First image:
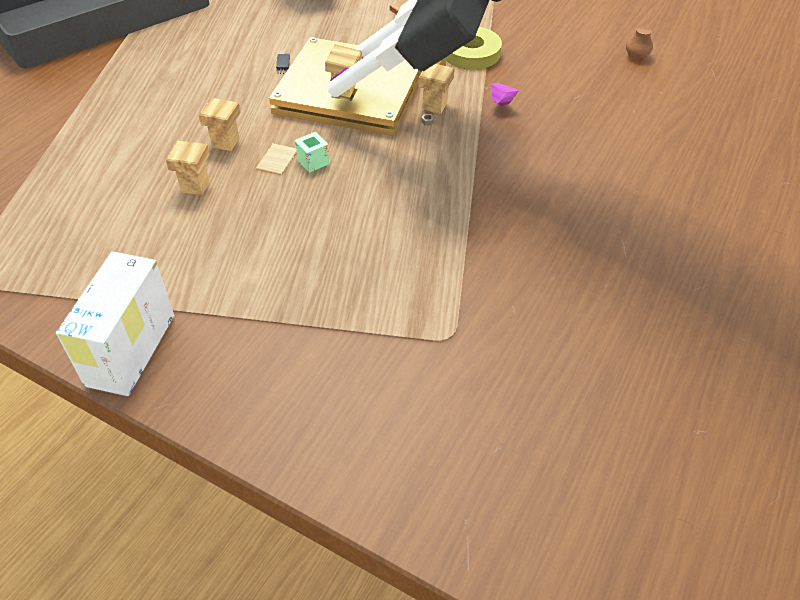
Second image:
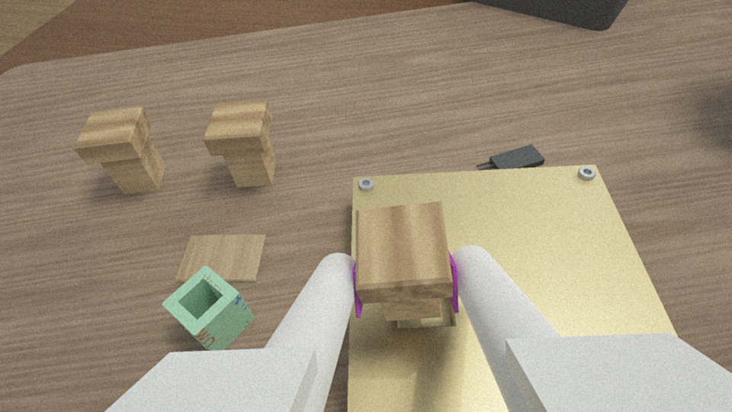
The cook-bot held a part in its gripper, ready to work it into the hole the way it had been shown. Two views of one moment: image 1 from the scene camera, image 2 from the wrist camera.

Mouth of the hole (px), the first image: [344, 93]
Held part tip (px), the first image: [343, 89]
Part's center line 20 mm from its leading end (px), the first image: [343, 70]
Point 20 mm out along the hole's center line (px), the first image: [343, 72]
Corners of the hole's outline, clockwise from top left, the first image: [337, 85], [357, 89], [350, 100], [331, 97]
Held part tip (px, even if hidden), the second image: [411, 294]
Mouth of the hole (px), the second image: [424, 300]
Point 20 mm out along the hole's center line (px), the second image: [426, 269]
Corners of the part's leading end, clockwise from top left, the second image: [387, 274], [433, 270], [438, 315], [389, 319]
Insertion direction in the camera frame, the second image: [0.07, 0.63, 0.77]
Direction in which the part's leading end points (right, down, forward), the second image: [0.17, 0.55, 0.81]
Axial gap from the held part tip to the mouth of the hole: 6.4 mm
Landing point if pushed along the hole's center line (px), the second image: [411, 303]
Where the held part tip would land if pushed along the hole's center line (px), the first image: [343, 96]
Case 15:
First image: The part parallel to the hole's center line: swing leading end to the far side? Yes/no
No
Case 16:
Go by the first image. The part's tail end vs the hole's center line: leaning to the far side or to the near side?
Near side
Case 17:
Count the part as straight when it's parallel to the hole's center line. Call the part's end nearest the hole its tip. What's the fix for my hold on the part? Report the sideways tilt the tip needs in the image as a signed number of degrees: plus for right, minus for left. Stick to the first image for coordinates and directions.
3°
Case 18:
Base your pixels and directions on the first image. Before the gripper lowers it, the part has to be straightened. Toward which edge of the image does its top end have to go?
Left
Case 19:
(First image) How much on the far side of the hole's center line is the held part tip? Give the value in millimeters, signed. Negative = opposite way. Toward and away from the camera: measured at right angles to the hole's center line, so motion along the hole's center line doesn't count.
-4.4
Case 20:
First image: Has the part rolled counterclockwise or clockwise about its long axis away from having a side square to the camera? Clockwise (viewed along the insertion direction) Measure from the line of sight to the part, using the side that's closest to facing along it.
Clockwise
